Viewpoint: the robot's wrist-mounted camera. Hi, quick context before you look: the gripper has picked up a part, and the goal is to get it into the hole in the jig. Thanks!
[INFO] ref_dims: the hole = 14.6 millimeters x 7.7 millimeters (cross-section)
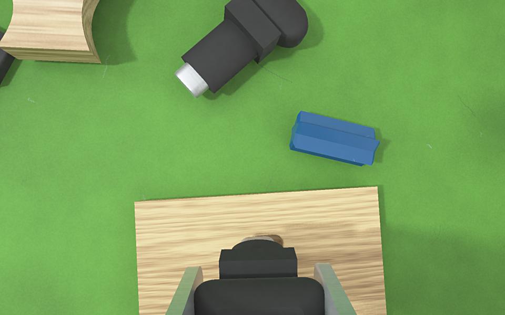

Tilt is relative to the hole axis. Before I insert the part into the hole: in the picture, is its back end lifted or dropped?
Dropped
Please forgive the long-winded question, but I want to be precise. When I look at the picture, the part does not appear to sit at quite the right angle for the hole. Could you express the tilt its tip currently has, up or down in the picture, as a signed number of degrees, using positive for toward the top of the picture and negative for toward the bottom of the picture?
+10.5°
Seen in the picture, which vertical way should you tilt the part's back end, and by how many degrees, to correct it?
Up, 10.5°
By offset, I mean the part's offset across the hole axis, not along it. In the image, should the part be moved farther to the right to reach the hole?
Yes
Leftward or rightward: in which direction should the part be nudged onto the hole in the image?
Rightward
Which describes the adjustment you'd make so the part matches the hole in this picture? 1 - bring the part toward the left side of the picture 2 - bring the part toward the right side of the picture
2
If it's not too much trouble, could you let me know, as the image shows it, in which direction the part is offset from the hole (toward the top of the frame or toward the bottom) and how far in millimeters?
Toward the top of the frame, 1 mm
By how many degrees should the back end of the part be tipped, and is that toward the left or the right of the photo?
5.8°, toward the right.
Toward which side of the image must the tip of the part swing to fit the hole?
Left
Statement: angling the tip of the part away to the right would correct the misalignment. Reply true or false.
false
